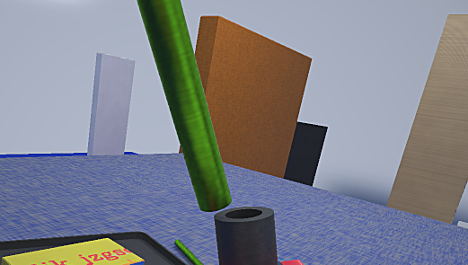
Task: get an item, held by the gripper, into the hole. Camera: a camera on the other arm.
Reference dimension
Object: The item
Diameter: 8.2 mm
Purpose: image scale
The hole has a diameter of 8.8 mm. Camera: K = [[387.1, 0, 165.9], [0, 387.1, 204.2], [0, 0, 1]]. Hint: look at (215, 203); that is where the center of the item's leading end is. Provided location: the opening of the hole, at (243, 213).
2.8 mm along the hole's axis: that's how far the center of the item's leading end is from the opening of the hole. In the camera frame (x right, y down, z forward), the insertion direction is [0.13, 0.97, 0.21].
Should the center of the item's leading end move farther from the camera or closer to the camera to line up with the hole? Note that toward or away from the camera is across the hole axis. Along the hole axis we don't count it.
Closer
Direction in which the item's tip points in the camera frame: [0.29, 0.86, 0.42]

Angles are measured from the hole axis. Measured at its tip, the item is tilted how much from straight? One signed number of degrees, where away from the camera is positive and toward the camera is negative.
+15°

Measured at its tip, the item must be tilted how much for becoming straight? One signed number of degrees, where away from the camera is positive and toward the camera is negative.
-15°
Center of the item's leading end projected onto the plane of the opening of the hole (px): (216, 214)
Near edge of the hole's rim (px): (244, 218)

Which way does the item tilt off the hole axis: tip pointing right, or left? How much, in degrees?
8 deg right

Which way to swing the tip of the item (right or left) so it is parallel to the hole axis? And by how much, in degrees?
8 deg left
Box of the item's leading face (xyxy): [199, 194, 231, 212]
